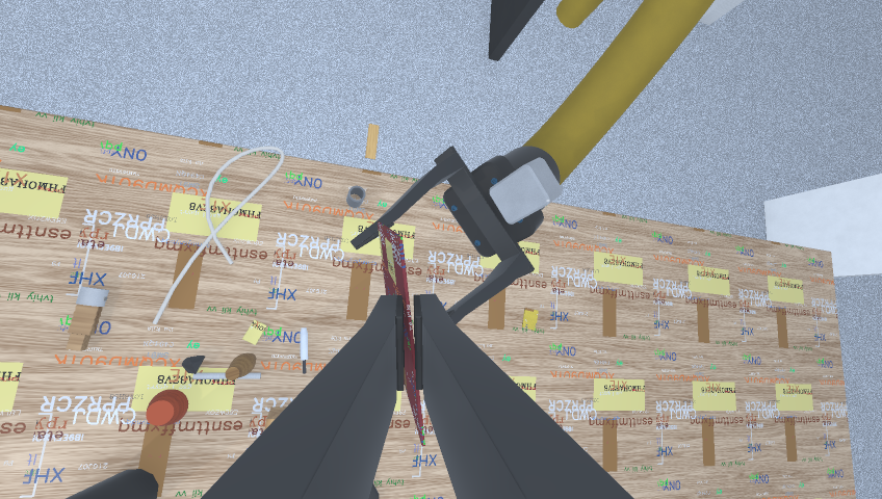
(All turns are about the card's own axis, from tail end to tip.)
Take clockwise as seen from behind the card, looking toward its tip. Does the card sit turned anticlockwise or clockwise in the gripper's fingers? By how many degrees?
anticlockwise, 5 degrees

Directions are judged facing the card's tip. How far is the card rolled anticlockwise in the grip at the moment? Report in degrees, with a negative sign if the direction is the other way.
-5

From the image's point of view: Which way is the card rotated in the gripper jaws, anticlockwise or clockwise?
anticlockwise
